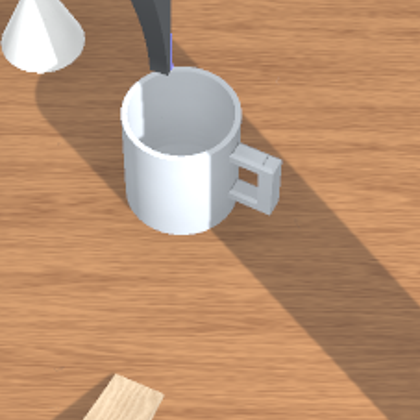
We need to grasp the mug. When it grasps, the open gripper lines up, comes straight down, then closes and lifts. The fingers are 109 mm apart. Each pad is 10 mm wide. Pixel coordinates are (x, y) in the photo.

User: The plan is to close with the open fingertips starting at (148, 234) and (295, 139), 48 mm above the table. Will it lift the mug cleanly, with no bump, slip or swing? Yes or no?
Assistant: Yes
